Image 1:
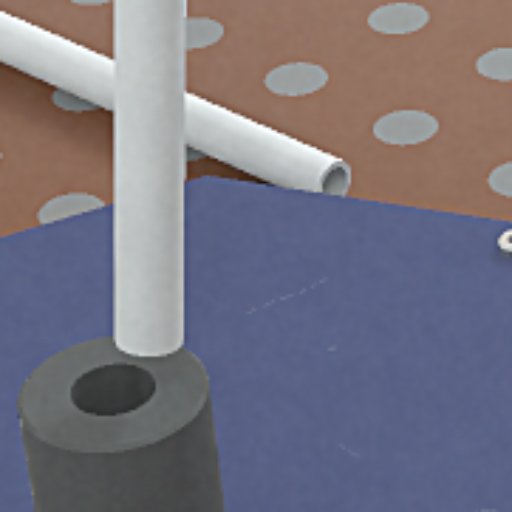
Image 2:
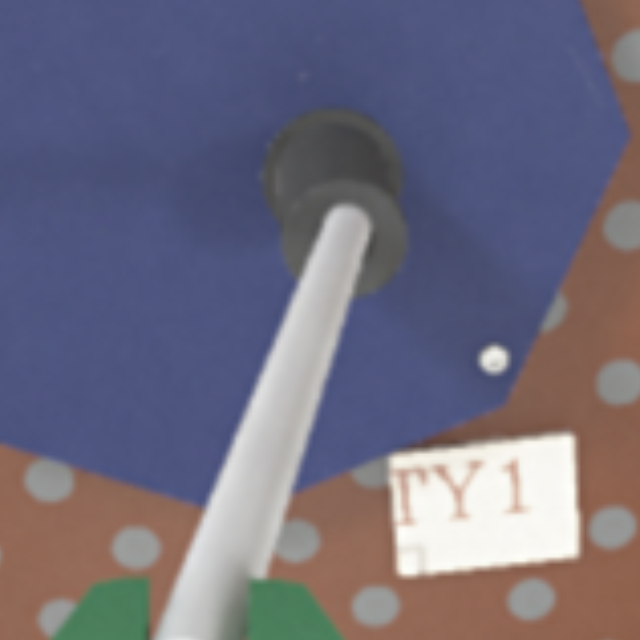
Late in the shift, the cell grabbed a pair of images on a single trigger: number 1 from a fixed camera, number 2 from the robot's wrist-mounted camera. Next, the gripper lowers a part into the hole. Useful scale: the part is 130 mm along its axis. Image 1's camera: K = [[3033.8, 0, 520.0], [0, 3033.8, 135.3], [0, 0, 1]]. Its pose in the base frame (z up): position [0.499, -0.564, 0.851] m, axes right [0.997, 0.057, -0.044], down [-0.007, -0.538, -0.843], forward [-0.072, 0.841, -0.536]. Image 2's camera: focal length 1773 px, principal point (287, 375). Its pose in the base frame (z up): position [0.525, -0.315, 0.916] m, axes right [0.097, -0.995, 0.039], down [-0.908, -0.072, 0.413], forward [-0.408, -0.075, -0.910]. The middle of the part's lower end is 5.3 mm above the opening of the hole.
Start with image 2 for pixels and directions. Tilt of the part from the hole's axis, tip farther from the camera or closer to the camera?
farther

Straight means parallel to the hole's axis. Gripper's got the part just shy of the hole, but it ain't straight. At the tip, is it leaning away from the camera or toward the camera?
Away

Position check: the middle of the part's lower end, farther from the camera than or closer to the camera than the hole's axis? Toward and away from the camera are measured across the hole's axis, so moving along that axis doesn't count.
closer

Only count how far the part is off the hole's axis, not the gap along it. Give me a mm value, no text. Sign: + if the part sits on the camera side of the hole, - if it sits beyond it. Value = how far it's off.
3.9

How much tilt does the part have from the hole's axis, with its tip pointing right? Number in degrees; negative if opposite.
8
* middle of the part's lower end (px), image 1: (149, 340)
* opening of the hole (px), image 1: (113, 389)
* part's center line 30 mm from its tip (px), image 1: (150, 38)
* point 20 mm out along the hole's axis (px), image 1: (87, 211)
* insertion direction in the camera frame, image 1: [0.04, 0.84, 0.54]
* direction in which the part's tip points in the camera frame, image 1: [-0.05, 0.92, 0.39]
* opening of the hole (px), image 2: (344, 241)
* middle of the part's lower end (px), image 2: (347, 227)
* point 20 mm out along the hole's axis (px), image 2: (355, 294)
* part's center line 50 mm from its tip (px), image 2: (308, 336)
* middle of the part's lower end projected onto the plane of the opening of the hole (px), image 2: (344, 214)
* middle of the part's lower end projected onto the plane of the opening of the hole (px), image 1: (155, 386)

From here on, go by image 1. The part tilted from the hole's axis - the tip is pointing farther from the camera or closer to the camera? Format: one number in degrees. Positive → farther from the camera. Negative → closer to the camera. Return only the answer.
-8

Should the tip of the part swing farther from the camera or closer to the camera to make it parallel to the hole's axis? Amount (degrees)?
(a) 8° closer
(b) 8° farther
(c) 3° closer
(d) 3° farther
b
